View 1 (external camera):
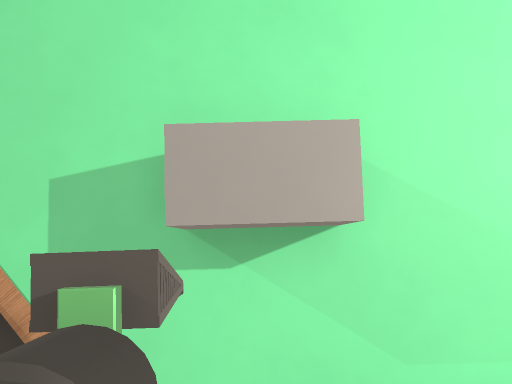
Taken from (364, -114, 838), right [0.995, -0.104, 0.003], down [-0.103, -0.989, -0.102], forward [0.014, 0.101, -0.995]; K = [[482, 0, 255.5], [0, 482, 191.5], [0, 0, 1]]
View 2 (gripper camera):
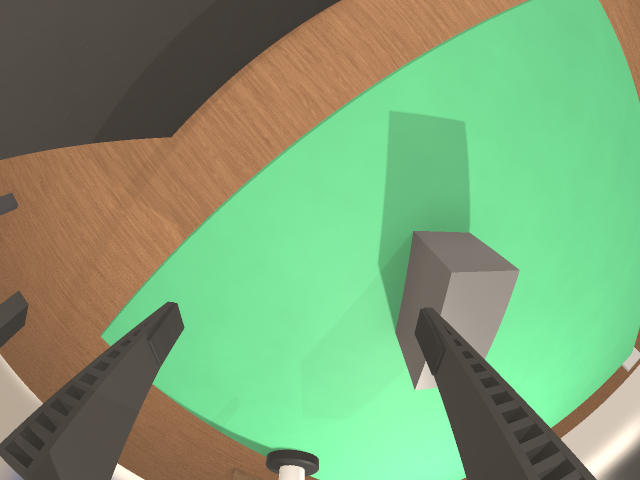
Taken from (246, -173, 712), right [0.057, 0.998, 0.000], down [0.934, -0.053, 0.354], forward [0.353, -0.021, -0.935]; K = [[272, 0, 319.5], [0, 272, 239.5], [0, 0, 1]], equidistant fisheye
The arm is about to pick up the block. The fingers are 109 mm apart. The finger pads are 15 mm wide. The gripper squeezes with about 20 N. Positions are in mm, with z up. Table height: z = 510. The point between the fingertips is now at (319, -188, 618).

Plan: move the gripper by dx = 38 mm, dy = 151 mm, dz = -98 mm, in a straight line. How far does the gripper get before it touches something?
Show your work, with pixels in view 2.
Path of the gripper's tip: (295, 323) to (477, 272)
Height above the table: 108 mm to 10 mm
After 64 mm, a finger hits the block at (474, 303).
Answer: About 64 mm

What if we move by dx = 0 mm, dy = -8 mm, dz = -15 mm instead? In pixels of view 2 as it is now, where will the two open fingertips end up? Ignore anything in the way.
(180, 298) and (393, 304)

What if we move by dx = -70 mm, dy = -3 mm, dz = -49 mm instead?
(189, 155) and (389, 152)

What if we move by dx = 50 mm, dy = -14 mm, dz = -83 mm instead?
(226, 305) and (361, 308)

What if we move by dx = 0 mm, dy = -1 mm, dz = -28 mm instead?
(199, 286) and (399, 290)

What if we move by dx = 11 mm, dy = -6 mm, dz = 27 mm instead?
(155, 369) and (417, 382)

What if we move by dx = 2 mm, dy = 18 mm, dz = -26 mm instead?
(232, 290) and (433, 290)

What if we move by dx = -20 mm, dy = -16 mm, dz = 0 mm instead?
(142, 279) and (385, 287)
